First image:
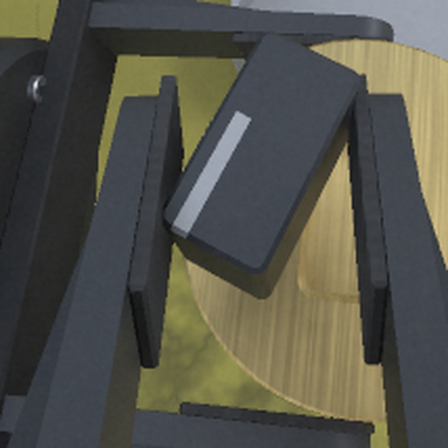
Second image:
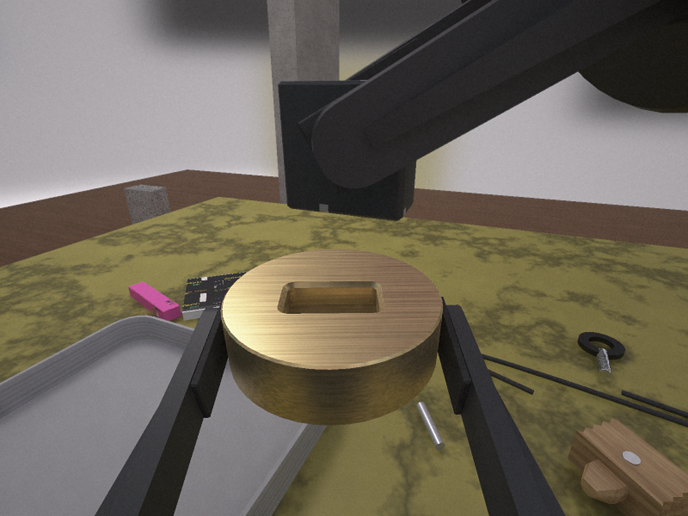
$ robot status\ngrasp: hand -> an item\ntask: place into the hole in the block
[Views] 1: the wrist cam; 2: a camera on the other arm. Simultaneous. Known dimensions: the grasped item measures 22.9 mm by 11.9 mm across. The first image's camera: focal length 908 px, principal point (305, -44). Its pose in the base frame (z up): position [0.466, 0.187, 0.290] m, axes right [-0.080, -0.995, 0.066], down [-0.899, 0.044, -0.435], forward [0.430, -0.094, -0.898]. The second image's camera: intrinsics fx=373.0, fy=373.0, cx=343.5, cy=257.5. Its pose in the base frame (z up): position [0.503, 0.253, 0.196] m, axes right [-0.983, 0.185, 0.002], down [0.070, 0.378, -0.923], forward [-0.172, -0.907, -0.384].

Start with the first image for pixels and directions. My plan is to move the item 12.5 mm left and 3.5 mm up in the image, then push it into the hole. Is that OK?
No. That move goes the wrong way. Turn the item 21° counterclockwise, as seen from its tail end. Move the item 12.5 mm right and 3.5 mm up in the image. Then guide it straight in.
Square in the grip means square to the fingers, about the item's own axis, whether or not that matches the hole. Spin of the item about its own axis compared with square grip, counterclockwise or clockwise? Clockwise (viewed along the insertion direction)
Clockwise
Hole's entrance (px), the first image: (354, 209)
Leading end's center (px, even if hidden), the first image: (268, 192)
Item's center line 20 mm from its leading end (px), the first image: (263, 150)
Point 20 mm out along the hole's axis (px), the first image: (364, 179)
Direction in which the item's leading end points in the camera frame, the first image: [-0.01, 0.45, 0.89]
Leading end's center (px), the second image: (350, 206)
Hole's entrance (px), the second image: (331, 296)
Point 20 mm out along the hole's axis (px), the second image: (329, 223)
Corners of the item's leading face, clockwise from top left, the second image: (288, 208), (312, 193), (411, 203), (398, 221)
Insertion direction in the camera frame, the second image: [0.01, 0.90, 0.43]
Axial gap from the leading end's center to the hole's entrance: 28.2 mm
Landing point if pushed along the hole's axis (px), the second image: (350, 323)
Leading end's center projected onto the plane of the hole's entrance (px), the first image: (272, 232)
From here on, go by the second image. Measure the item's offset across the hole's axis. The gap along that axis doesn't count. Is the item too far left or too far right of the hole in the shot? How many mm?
Right, 4.6 mm
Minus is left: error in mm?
4.6 mm
